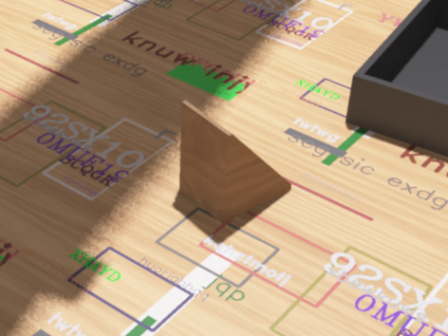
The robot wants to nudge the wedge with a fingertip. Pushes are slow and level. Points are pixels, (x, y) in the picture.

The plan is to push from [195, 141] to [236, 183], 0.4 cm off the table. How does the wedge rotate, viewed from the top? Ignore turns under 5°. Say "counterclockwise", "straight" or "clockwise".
clockwise
